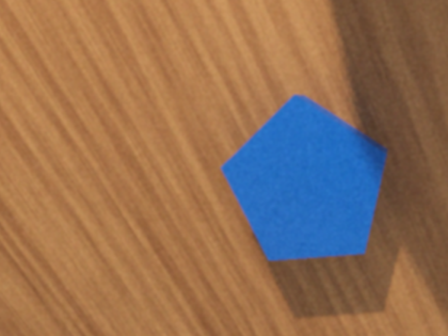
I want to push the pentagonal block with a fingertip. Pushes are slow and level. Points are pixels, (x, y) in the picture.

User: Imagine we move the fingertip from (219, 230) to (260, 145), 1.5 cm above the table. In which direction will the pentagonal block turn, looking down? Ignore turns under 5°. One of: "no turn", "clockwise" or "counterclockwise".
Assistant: clockwise
